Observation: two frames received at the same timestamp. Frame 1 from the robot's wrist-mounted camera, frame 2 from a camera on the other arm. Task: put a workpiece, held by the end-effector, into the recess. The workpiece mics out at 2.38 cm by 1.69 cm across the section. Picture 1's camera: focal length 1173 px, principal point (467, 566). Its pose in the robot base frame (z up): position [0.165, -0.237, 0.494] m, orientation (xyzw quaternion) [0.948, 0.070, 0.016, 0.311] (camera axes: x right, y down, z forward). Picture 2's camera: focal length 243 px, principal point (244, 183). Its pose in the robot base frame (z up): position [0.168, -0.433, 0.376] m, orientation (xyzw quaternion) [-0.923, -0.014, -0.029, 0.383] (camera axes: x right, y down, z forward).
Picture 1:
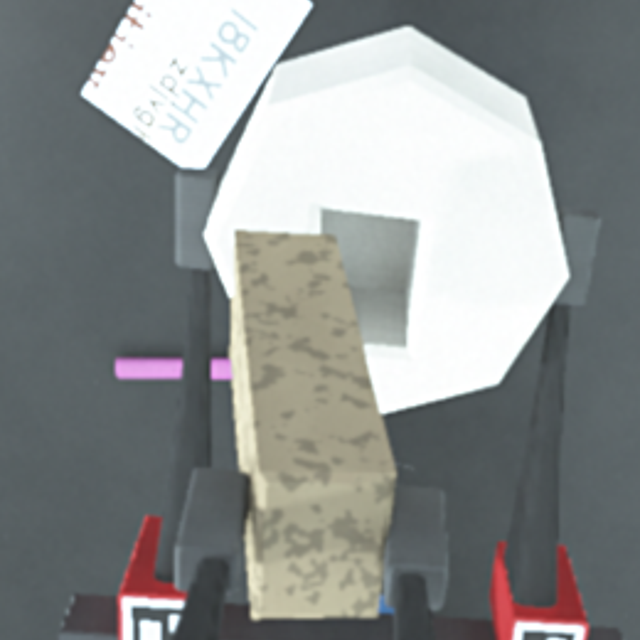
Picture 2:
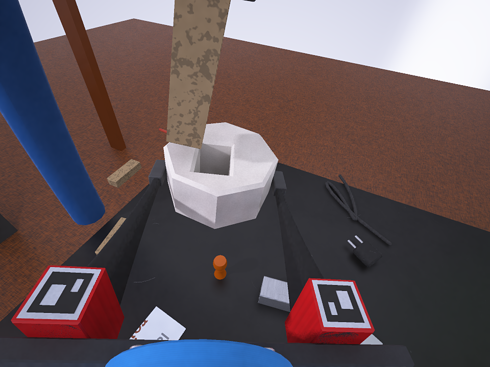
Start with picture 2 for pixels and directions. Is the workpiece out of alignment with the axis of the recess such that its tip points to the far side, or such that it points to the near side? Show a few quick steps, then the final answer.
If it were straight, the workpiece would be seen about 56° from end-on
It's seen about 53° from end-on
Its back end leans 56 - 53 = 3° to the near side, so its tip points to the far side
So: far side

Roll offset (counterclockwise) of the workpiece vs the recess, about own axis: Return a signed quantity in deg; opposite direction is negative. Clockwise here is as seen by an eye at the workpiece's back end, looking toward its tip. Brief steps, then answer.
Across its tip, its midline runs from (173, 129) to (201, 135)
Matched to the recess, that would run from (173, 129) to (201, 135)
So it's rolled about 0°
So: 0

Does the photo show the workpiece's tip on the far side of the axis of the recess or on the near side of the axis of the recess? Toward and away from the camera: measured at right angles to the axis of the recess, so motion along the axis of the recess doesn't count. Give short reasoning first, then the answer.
Picture 2: tip at (187, 132), recess at (214, 156)
Picture 1: tip at (281, 294), recess at (365, 284)
Let g be the gap along the axis, d the offset away from picture 2's camera, and s the offset to the right in picture 2
s ≈ -14.2 mm
In picture 2 it looks 11.3 mm out along the axis: 0.78 g + 0.63 d + 0.04 s = 11.3
In picture 1 it looks 2.4 mm out along the axis: 0.4 g - 0.91 d - 0.06 s = 2.4
Solving: g = 12.2 mm, d = 3.7 mm
So: far side

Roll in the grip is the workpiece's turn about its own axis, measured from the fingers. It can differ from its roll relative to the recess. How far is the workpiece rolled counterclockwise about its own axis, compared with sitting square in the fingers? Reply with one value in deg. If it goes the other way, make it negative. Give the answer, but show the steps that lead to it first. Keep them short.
Across its tip, its midline runs from (173, 129) to (201, 135)
Square in the fingers, that would run from (173, 129) to (202, 135)
So it's rolled about 0°
So: 0

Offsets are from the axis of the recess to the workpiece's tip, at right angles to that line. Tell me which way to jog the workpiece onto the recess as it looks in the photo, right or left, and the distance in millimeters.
Right, 14.2 millimeters

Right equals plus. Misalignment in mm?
-14.2 mm

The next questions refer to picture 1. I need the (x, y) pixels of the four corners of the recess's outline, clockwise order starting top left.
(318, 210), (424, 223), (408, 352), (309, 342)

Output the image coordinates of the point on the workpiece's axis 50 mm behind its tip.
(306, 456)

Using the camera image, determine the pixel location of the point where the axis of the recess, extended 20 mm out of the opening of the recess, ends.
(363, 332)

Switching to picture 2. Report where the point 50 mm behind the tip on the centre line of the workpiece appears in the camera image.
(202, 27)

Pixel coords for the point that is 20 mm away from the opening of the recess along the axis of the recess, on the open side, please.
(216, 125)

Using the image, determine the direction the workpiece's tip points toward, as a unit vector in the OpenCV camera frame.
[-0.27, 0.65, 0.70]

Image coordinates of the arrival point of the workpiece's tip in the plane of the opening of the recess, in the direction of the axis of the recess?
(188, 151)

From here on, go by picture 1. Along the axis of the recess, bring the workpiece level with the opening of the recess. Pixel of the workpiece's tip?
(286, 265)
